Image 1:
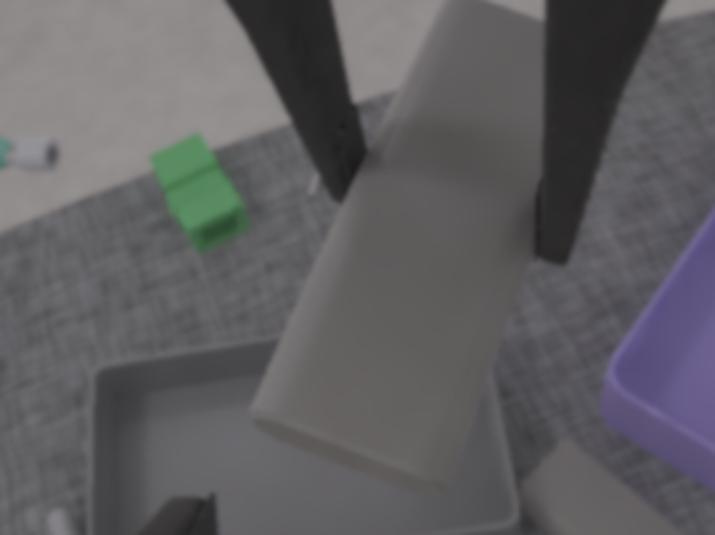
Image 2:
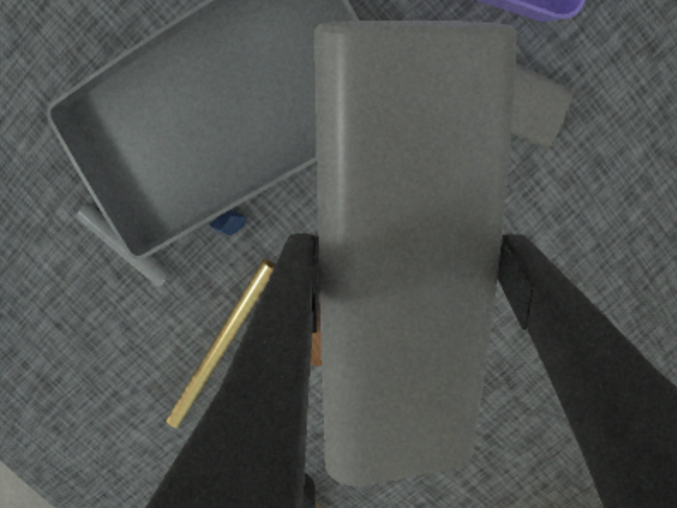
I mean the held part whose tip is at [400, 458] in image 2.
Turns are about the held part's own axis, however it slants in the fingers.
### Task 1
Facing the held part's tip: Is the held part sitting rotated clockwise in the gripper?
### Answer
yes
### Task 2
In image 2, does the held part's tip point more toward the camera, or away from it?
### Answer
away
